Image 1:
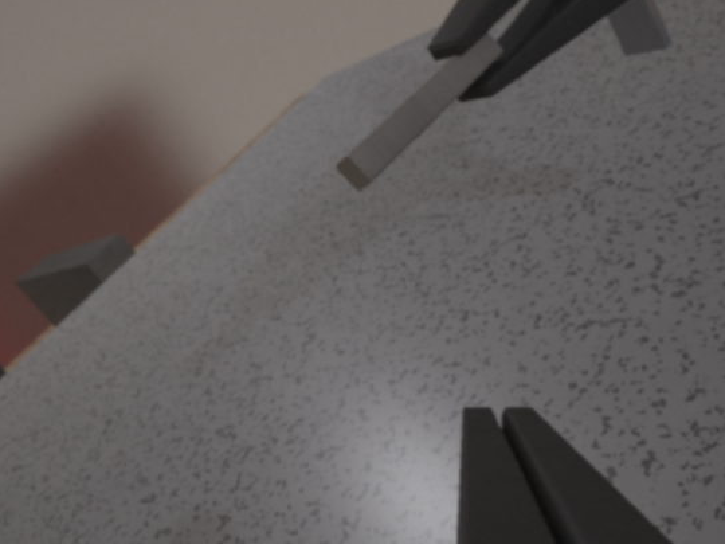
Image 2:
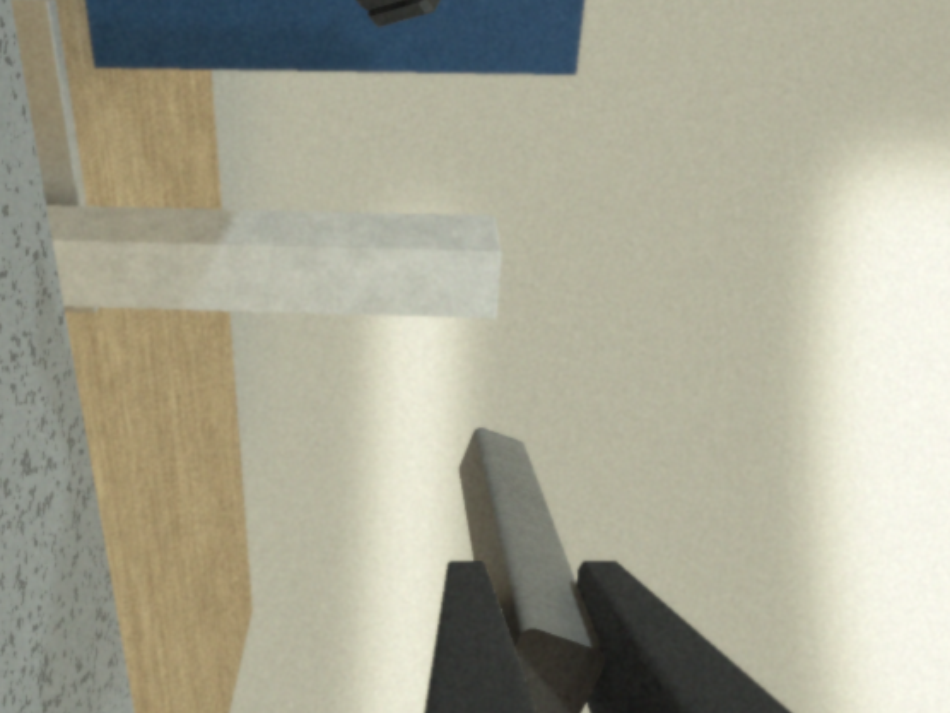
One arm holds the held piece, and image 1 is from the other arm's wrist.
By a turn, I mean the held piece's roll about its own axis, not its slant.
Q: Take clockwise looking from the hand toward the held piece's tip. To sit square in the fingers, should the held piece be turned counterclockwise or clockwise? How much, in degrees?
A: Counterclockwise, 20 deg

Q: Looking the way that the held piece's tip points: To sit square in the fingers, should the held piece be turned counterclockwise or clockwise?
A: Counterclockwise

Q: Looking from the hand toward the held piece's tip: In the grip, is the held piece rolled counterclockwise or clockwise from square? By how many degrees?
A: Clockwise, 20 deg

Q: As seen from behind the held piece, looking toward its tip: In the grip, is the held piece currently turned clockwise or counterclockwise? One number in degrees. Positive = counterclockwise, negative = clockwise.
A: -20
